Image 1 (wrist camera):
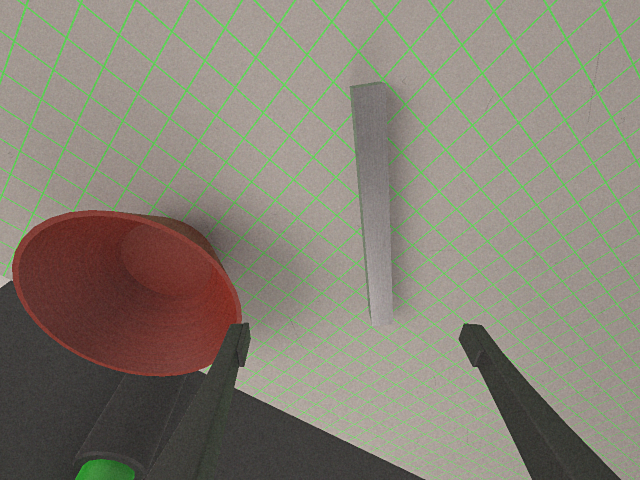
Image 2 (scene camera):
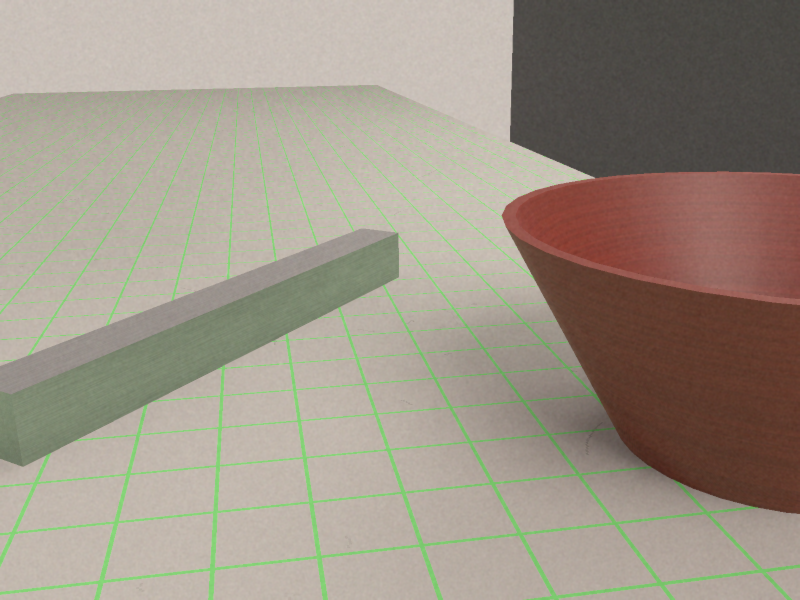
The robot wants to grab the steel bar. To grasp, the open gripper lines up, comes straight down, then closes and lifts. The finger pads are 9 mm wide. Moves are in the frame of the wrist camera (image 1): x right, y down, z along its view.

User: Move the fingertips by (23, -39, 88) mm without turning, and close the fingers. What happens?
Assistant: The fingers miss it, and close on air.

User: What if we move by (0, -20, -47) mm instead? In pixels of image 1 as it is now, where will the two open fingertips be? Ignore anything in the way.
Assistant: (206, 304) and (545, 306)

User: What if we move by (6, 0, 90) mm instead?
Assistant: (287, 292) and (409, 292)

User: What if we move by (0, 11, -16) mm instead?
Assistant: (239, 373) and (480, 373)

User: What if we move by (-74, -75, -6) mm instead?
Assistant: (54, 139) and (278, 143)

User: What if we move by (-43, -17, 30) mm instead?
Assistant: (178, 278) and (348, 280)

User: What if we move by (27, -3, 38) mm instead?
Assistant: (317, 303) and (478, 304)

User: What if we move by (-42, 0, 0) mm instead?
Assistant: (145, 330) and (357, 330)
